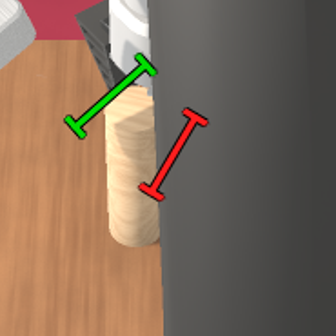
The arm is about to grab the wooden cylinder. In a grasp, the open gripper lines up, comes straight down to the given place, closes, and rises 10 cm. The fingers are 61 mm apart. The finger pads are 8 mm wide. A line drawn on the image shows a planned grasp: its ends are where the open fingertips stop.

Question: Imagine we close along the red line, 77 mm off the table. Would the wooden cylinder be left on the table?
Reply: Yes
